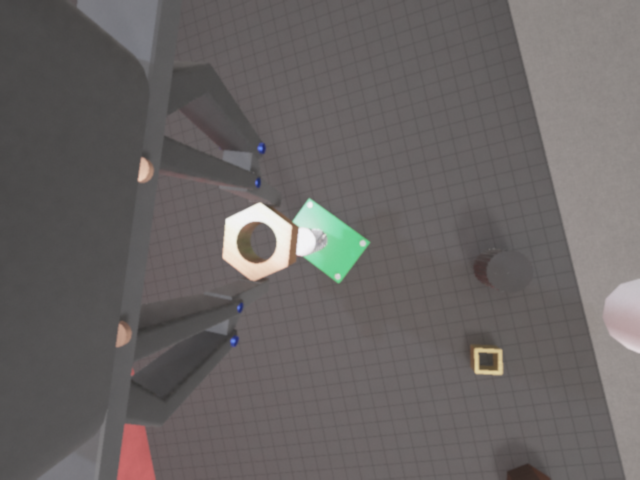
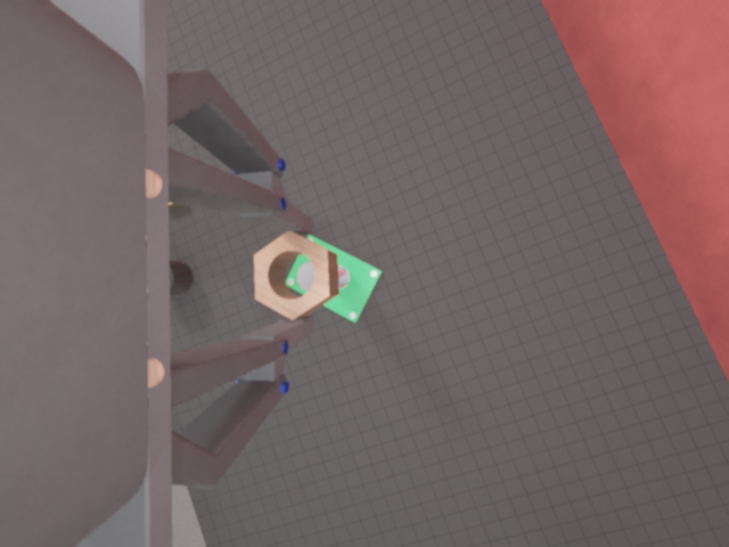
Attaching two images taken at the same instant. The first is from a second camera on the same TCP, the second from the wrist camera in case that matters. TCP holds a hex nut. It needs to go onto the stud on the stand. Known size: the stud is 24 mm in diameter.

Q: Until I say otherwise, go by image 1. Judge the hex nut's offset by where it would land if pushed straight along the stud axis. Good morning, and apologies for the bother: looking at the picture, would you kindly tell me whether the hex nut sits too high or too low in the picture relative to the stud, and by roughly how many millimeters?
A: Too high, by 1.6 mm
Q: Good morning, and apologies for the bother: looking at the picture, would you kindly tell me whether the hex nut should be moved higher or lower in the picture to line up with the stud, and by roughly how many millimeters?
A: Lower, by 1.6 mm
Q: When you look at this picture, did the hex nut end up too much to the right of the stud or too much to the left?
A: left
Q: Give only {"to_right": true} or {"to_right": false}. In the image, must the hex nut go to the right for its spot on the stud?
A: {"to_right": true}
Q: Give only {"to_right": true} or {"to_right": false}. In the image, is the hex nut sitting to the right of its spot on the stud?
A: {"to_right": false}
